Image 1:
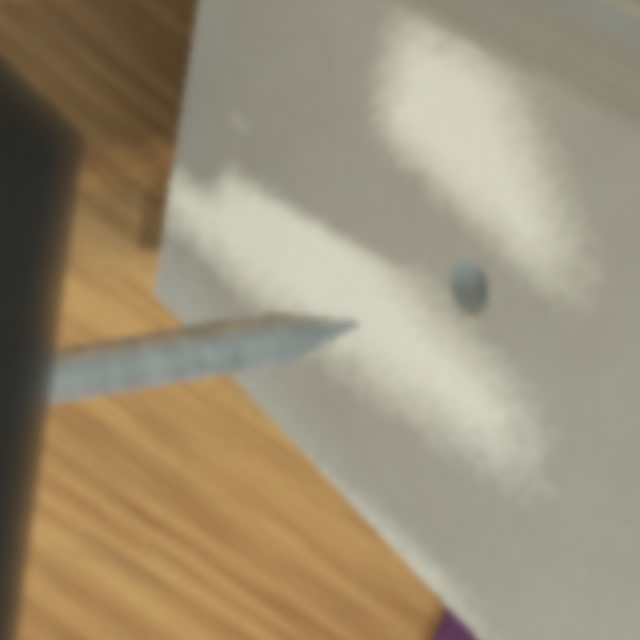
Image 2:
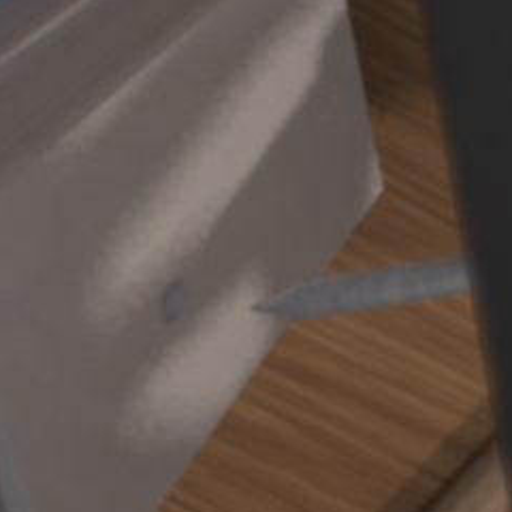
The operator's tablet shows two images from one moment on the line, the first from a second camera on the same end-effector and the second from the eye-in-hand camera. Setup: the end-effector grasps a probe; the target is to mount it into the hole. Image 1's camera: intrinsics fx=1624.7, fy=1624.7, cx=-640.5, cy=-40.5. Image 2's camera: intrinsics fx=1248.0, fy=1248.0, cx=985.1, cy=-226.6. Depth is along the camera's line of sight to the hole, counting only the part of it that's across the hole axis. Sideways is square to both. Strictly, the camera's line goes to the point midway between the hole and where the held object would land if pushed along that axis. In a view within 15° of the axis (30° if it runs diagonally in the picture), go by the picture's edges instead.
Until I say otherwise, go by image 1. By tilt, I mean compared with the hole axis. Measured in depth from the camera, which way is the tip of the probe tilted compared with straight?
Toward the camera

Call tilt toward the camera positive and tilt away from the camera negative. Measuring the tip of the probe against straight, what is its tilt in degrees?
+4.8°

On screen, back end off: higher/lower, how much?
Lower, 8.5°

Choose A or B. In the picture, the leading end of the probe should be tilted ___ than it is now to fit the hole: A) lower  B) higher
A

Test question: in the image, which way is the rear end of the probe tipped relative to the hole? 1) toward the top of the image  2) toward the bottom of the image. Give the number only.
2

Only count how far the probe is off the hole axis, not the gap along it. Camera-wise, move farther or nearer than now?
Farther

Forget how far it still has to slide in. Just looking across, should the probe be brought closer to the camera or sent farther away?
farther away

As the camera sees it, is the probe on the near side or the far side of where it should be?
the near side

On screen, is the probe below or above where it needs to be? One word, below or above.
below

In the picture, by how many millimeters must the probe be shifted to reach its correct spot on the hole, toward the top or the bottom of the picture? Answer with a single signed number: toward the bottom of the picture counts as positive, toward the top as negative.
-2.3 mm

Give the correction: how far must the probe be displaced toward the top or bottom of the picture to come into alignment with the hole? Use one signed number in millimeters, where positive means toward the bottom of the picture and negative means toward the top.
-2.3 mm
